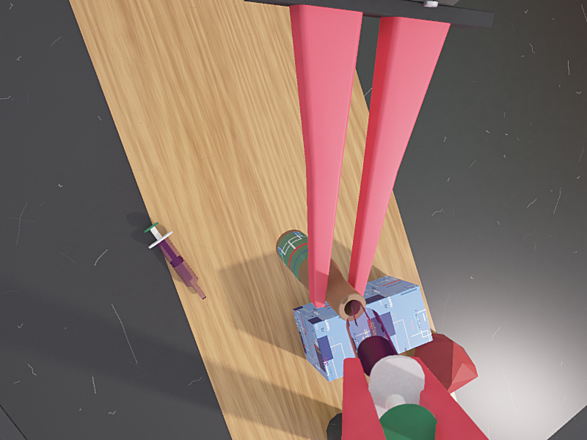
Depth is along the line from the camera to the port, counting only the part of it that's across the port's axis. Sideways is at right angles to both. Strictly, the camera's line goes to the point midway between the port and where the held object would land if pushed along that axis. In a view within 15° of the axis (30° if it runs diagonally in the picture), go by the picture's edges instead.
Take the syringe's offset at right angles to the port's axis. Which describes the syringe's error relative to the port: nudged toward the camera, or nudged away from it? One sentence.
It's nudged toward the camera.

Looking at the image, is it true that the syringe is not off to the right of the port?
No

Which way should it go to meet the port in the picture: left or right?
Left

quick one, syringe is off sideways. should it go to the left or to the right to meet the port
to the left

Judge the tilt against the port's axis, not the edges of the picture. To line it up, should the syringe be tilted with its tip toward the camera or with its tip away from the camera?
Tilt it 15.9° with its tip toward the camera.

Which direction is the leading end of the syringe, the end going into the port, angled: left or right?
right

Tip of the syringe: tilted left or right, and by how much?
Right by 9.0°

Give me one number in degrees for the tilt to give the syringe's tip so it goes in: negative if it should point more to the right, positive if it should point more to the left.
+9.0°
